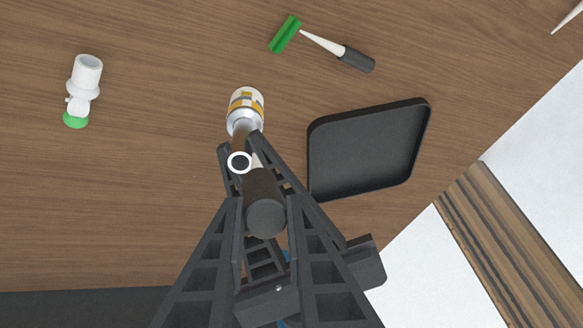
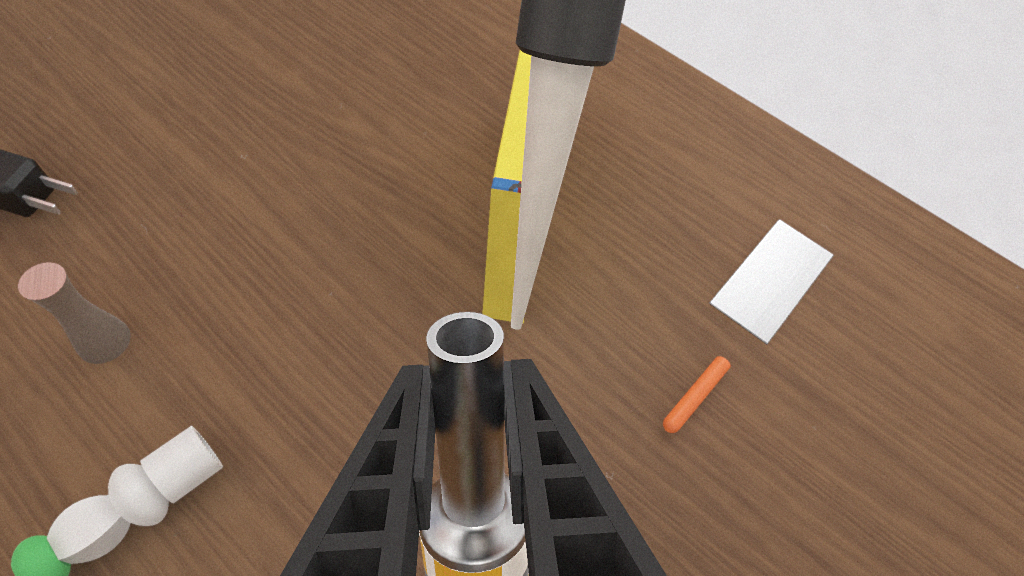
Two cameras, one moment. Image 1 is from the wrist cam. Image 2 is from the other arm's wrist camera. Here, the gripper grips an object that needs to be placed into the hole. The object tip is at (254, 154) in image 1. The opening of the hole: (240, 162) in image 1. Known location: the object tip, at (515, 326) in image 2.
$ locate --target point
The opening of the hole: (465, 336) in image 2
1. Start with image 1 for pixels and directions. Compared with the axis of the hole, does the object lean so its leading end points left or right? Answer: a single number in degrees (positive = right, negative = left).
-3

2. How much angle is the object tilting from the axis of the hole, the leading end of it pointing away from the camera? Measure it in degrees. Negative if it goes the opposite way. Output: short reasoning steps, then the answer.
If it were straight, the object would be seen about 27° from end-on
It's seen about 15° from end-on
Its back end leans 27 - 15 = 12° toward the camera, so its leading end points away from the camera
Answer: 12

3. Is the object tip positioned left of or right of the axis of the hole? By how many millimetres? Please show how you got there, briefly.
Leading end at (254, 154), hole at (240, 162)
Gap along the axis ≈ 0.4 mm
Pushed straight in, it lands at (254, 154)
Its miss has a component of 13.1 px right
Scale that way ≈ 1.66 px/mm
Offset = 13.1 / 1.66 = 7.9 mm
Answer: right, 7.9 mm

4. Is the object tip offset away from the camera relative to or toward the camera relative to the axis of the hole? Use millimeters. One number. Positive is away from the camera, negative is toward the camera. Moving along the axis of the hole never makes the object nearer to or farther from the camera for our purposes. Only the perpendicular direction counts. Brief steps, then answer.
Image 1: leading end at (254, 154), hole at (240, 162)
Image 2: leading end at (515, 326), hole at (465, 336)
Let g be the gap along the axis, d the offset away from image 1's camera, and s the offset to the right in image 1
s ≈ 7.8 mm
In image 1 it looks -5.9 mm out along the axis: 0.48 g + 0.88 d - 0.03 s = -5.9
In image 2 it looks 1.3 mm out along the axis: 0.75 g - 0.56 d - 0.35 s = 1.3
Solving: g = 0.4 mm, d = -6.7 mm
Answer: -6.7
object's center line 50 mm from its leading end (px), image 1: (259, 181)
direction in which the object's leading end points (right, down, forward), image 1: [-0.14, -0.28, 0.95]
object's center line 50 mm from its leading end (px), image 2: (561, 69)
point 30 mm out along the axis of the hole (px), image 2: (458, 203)
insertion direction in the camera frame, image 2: [0.00, 0.80, 0.60]
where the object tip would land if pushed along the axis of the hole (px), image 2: (515, 328)

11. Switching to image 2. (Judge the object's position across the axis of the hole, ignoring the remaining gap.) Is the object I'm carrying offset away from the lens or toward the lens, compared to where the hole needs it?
It's offset away from the lens.

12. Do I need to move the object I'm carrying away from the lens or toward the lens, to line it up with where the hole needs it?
I need to move it toward the lens.

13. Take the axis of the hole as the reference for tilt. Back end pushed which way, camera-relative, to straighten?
Toward the camera.
